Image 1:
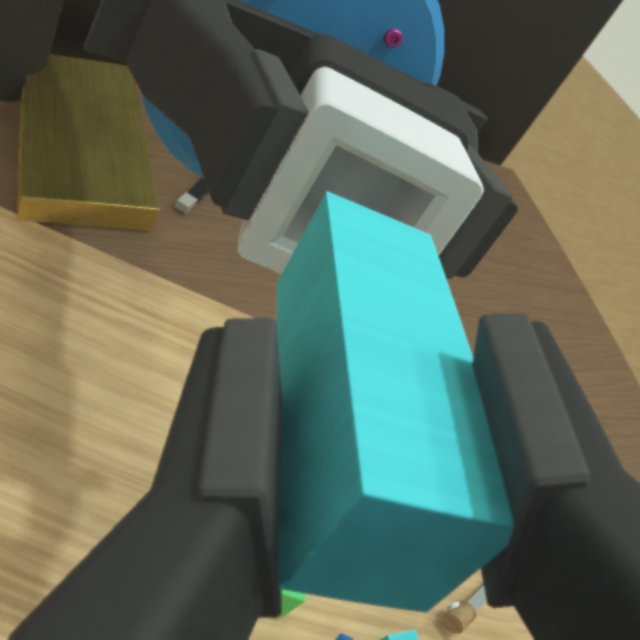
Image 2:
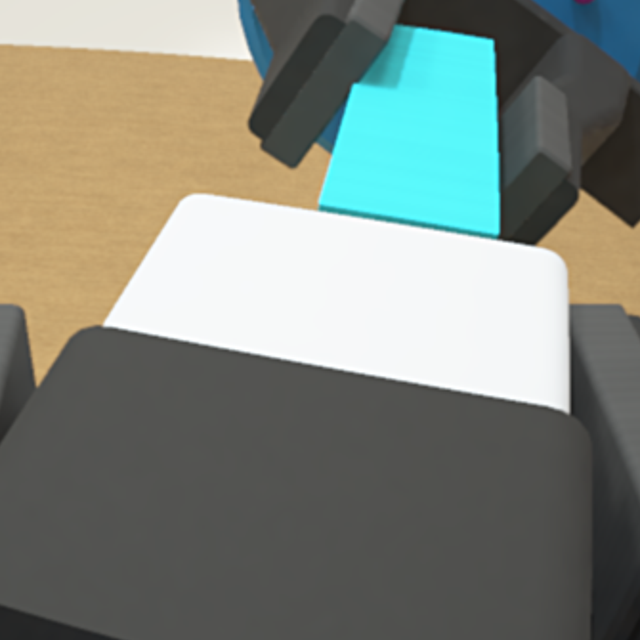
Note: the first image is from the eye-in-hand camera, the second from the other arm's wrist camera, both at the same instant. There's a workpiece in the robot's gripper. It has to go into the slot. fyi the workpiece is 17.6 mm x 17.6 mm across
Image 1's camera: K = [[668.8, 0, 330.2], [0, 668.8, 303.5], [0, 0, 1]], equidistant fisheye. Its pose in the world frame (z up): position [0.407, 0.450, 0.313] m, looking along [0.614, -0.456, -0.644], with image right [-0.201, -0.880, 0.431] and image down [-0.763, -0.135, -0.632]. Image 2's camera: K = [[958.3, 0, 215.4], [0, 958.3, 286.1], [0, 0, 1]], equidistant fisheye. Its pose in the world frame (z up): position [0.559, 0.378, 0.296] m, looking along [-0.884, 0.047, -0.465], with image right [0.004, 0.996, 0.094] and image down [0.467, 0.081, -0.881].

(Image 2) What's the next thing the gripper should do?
Swing the workpiece's rear end 2.6° right, pivoting on its leading end. Turn it 2.1° clockwise, as seen from its rear end. Shift the workpiece 1.9 mm left. Then guide it straight in.
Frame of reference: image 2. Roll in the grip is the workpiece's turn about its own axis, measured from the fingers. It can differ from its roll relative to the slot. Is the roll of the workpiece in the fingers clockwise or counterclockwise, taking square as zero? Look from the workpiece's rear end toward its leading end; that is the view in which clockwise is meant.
Clockwise
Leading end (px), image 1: [352, 258]
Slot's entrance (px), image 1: [358, 220]
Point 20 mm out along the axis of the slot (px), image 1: [366, 286]
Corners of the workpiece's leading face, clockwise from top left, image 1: [326, 190], [430, 234], [375, 318], [276, 282]
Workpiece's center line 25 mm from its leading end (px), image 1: [370, 369]
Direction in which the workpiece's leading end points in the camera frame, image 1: [-0.06, -0.60, 0.80]
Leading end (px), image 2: [395, 291]
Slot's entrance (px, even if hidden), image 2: [354, 373]
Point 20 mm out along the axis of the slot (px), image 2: [386, 253]
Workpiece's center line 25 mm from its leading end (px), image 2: [412, 173]
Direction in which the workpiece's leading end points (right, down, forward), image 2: [-0.24, 0.57, -0.79]
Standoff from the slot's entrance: 13.7 mm
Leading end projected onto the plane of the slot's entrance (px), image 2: [375, 378]
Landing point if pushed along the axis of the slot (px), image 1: [348, 216]
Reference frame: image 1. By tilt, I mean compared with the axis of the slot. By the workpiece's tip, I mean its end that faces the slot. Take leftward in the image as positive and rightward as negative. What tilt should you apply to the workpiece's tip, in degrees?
-2.2°
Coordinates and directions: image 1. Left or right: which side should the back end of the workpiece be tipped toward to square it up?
Left
